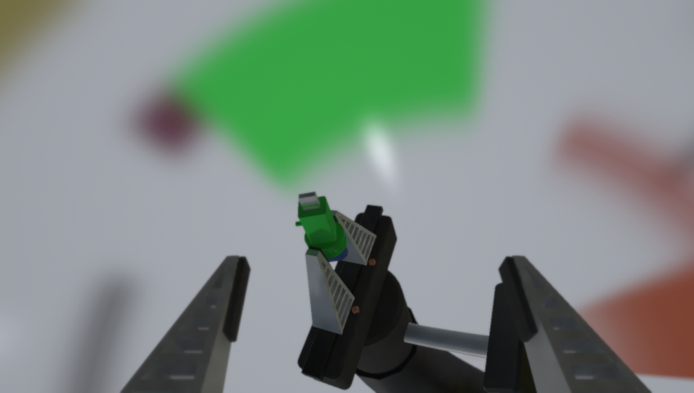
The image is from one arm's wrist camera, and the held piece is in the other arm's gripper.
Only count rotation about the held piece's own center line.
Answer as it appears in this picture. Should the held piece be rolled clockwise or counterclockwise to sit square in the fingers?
clockwise
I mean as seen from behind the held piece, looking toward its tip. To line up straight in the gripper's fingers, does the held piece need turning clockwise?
no
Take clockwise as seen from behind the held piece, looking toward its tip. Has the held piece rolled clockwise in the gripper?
yes
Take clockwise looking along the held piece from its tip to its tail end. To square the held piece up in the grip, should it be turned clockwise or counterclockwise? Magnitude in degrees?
clockwise, 23°
